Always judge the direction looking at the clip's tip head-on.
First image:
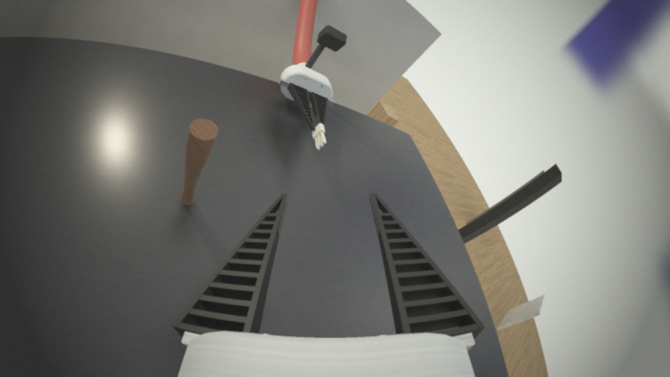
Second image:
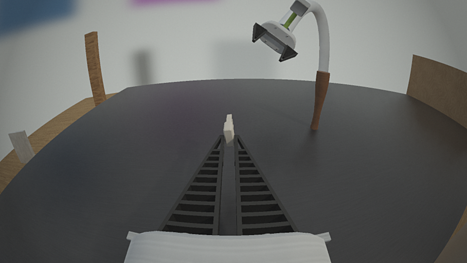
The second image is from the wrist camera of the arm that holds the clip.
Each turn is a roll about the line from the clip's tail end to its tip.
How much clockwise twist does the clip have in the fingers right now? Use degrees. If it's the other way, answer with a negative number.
8
